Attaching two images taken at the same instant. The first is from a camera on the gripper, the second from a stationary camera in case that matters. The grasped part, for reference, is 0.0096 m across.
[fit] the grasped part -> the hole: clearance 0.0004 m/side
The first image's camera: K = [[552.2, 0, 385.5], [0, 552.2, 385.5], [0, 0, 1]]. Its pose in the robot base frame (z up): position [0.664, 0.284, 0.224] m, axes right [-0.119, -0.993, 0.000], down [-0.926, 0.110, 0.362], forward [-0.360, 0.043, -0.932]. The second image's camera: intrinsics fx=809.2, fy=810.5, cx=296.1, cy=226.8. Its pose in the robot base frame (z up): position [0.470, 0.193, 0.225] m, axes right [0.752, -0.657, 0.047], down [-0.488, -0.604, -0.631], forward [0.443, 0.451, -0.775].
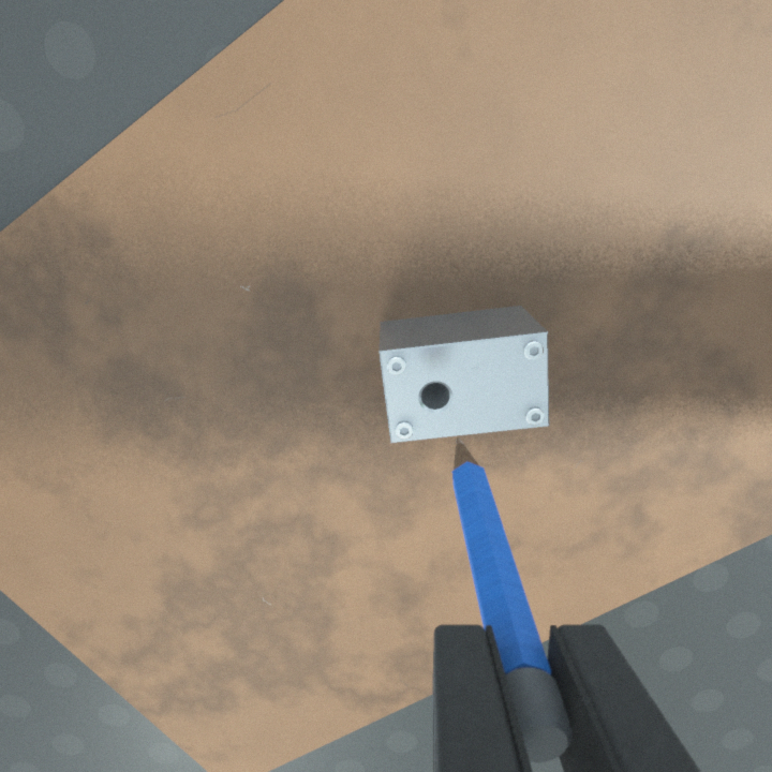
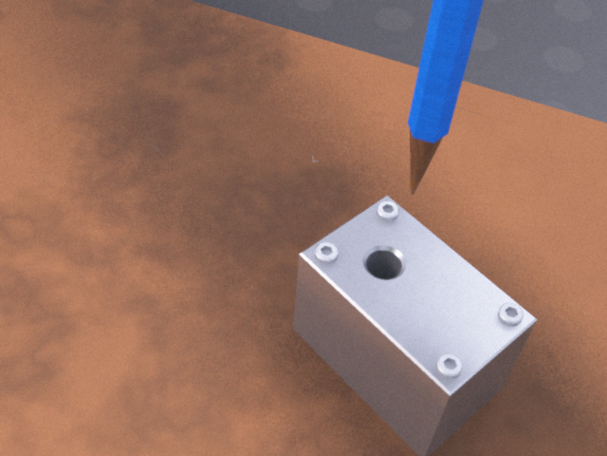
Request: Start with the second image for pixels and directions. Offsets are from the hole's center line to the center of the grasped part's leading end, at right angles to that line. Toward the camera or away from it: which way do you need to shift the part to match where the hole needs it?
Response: Away

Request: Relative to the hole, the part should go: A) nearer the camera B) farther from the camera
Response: B

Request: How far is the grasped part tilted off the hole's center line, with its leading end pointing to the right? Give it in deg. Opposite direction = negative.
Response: 0

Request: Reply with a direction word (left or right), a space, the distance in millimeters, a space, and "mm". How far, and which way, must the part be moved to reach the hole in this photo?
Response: left 3.1 mm
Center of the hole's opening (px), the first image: (435, 397)
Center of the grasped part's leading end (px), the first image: (458, 438)
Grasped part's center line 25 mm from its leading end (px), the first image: (469, 482)
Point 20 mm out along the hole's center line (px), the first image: (440, 420)
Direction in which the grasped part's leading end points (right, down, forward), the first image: [0.00, -0.36, 0.93]
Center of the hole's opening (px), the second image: (384, 262)
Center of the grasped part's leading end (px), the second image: (412, 193)
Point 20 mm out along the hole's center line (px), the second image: (394, 217)
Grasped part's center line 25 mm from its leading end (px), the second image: (429, 120)
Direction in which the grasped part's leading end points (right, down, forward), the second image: [-0.05, 0.63, 0.77]
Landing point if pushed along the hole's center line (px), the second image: (393, 271)
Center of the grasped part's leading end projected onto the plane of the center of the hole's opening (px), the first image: (446, 396)
